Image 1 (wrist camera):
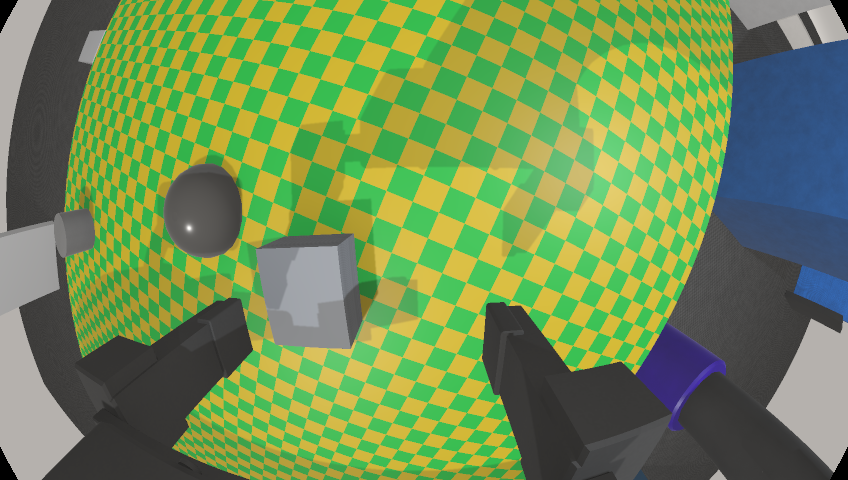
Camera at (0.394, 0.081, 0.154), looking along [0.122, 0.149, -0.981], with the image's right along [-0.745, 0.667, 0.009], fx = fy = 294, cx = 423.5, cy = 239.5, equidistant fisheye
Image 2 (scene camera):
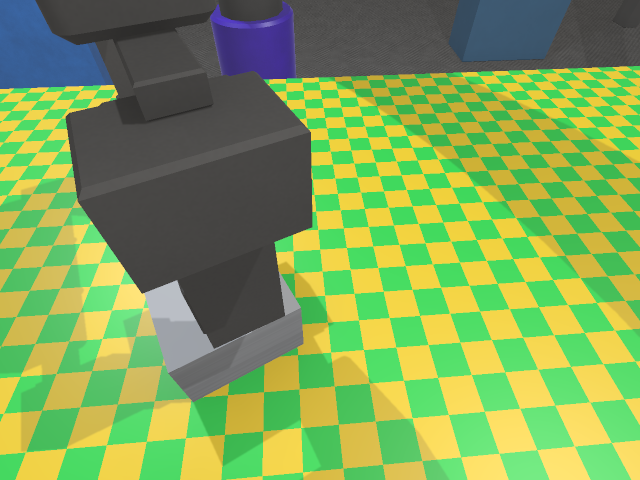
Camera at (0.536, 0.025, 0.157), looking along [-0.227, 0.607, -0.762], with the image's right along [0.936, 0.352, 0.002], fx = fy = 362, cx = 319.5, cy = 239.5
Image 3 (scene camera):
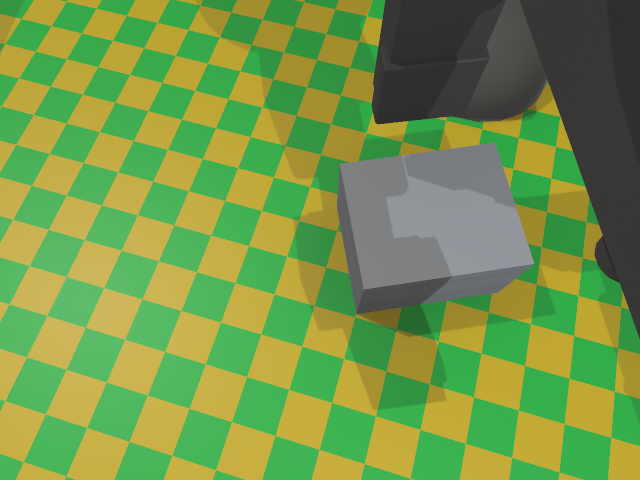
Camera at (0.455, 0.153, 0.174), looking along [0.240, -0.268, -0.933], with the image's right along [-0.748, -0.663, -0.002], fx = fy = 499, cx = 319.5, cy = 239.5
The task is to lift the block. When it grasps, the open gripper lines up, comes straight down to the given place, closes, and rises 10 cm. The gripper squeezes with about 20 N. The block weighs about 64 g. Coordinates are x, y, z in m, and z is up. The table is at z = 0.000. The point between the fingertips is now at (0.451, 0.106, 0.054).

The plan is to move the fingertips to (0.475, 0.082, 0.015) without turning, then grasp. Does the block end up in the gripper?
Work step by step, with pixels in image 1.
Open fingertips: (234, 288) and (401, 293)
Their height above the table: 0.015 m
Way in: clear.
The fingers overlap it by 0.017 m from their tips.
Width at the pads: 0.042 m
Once gripped, the pads press on it head-on.
Weight: about 64 g
Center of mass: (313, 288), 0.002 m horizontally from the middle of where it's gripped
The pads can hold that.
Answer: Yes.

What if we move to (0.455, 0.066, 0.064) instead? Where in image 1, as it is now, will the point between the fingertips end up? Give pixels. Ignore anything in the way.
(264, 275)

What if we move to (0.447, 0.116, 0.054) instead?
(380, 346)

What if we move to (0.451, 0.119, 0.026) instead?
(386, 323)

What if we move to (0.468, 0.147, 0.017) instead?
(401, 367)

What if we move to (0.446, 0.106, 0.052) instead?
(364, 324)

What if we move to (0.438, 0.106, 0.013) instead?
(389, 279)

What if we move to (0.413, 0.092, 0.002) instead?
(407, 223)
